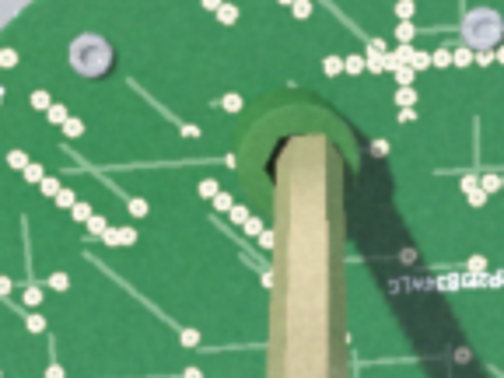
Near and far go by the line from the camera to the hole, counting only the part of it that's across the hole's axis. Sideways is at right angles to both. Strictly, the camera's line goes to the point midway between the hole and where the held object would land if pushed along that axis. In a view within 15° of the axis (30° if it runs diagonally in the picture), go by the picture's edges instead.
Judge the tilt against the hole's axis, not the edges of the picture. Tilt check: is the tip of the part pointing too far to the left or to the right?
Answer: right
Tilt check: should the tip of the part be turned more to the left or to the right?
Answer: left
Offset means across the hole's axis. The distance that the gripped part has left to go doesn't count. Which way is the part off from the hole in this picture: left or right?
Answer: right
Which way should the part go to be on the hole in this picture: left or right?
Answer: left
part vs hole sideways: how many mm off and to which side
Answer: 1 mm, right
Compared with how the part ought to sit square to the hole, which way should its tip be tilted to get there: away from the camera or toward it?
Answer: Away from the camera
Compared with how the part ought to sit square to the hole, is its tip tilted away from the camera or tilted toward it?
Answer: Toward it
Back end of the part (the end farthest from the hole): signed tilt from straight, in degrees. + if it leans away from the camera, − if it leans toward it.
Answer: 12.5°
